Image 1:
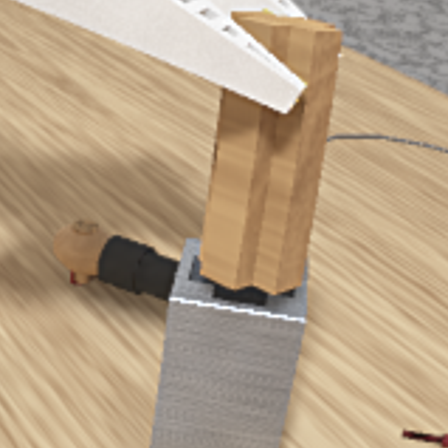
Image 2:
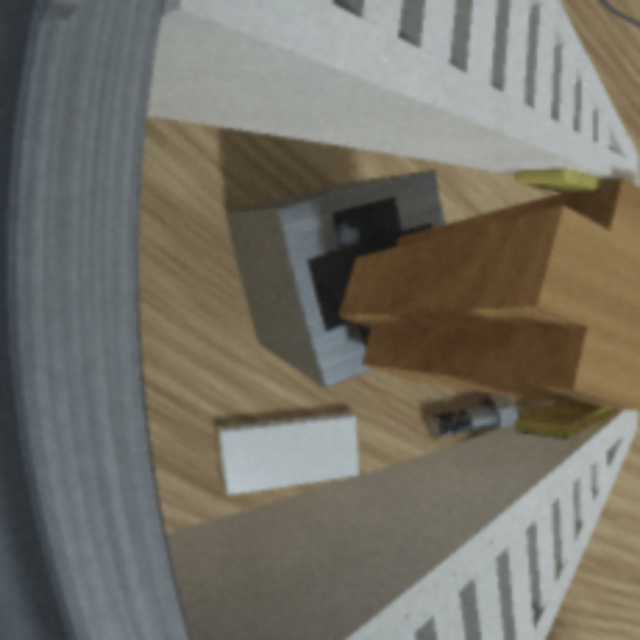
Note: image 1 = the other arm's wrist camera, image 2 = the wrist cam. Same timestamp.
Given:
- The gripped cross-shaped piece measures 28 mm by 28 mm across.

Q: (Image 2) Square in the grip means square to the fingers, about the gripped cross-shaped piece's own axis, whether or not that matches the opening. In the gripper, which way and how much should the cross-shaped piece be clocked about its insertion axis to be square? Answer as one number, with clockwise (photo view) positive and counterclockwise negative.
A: -21°
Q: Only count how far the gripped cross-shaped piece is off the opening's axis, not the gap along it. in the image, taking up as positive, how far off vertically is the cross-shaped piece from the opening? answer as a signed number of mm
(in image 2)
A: -6.2 mm
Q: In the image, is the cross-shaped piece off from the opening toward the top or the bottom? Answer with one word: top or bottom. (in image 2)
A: bottom
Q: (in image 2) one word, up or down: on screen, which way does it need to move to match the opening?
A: up
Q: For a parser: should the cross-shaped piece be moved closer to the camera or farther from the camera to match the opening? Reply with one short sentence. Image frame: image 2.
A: It should be moved closer to the camera.
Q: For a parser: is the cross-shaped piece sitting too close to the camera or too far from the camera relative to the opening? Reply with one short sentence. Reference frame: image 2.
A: It is too far from the camera.
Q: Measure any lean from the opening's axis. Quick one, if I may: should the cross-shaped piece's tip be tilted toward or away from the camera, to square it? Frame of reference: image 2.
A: Toward
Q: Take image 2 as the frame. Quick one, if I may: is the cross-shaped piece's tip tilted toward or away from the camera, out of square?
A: Away
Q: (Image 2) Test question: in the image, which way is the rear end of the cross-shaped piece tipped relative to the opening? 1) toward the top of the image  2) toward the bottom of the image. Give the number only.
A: 1
